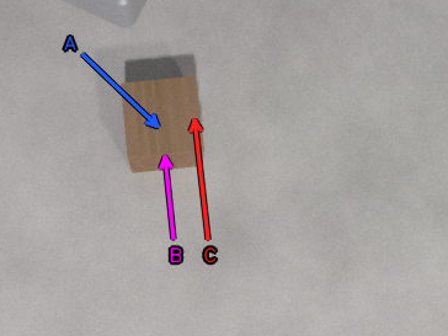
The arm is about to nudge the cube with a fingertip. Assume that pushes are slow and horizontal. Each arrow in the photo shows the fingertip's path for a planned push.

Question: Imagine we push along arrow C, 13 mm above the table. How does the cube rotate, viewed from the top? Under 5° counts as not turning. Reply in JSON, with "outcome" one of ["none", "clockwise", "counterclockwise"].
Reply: {"outcome": "counterclockwise"}

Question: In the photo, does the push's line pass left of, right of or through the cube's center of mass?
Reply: Right of it

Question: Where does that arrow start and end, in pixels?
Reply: From [208, 238] to [194, 120]
